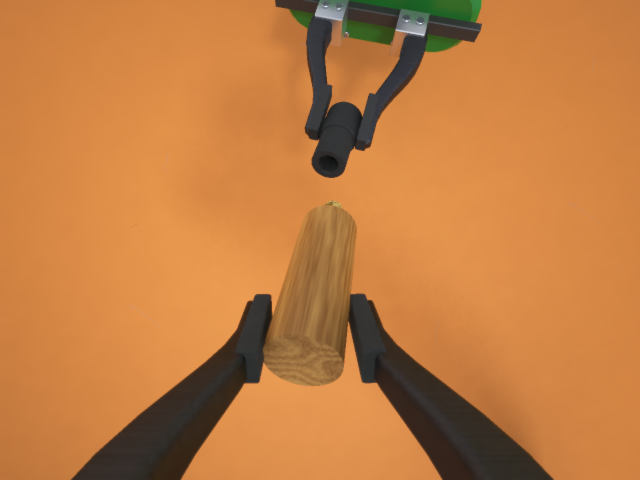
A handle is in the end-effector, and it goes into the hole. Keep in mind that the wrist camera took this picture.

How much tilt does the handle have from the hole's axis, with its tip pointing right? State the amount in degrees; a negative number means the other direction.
-2.0
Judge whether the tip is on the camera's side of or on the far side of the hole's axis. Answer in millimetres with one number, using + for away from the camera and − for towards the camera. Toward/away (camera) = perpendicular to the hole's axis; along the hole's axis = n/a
+9.0
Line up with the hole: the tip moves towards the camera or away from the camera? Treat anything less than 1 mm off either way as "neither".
towards
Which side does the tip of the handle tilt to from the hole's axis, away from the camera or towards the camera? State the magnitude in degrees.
20.4 degrees away
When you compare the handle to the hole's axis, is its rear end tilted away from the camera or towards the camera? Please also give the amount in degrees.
20.4 degrees towards
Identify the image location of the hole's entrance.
(327, 165)
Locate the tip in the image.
(333, 208)
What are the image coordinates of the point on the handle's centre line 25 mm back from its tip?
(327, 235)
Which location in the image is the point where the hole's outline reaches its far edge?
(325, 172)
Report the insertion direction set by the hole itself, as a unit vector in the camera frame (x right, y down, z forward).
[0.27, -0.79, 0.55]
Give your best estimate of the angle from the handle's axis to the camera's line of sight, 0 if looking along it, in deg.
29.1
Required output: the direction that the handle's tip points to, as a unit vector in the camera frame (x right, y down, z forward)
[0.16, -0.57, 0.81]
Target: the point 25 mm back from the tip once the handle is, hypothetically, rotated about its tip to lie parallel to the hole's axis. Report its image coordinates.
(321, 247)
